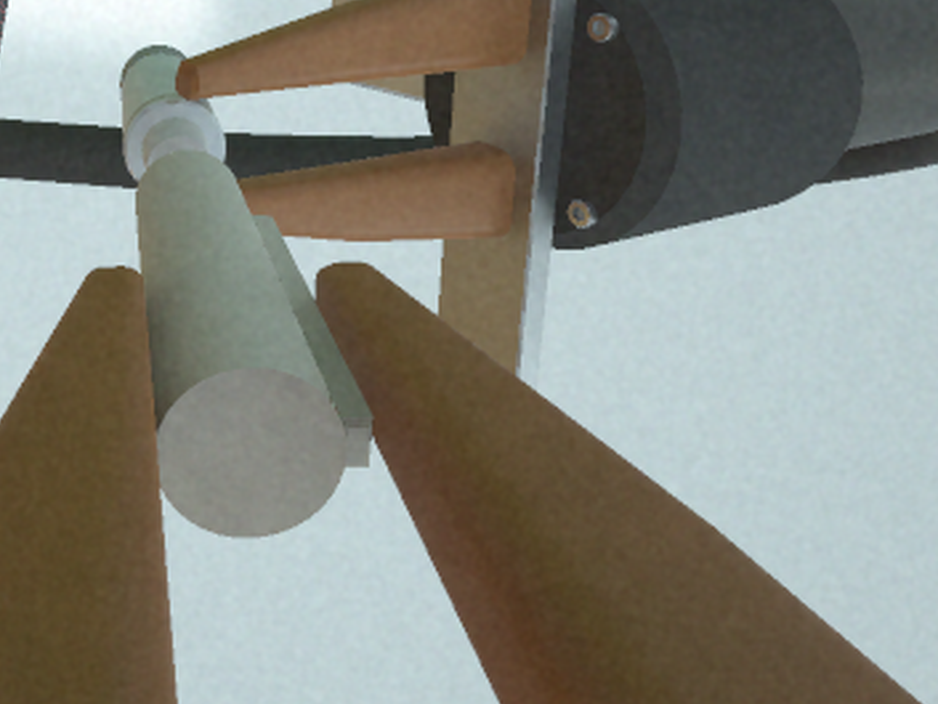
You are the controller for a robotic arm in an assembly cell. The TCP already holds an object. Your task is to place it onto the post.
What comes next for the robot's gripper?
It's lined up and straight, so guide it straight on.
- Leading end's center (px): (187, 198)
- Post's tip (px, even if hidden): (182, 180)
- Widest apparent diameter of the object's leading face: 104 px
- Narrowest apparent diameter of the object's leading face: 97 px
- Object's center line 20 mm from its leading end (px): (204, 267)
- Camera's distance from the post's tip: 11.4 cm
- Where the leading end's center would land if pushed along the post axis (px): (182, 180)
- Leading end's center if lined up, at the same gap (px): (187, 198)
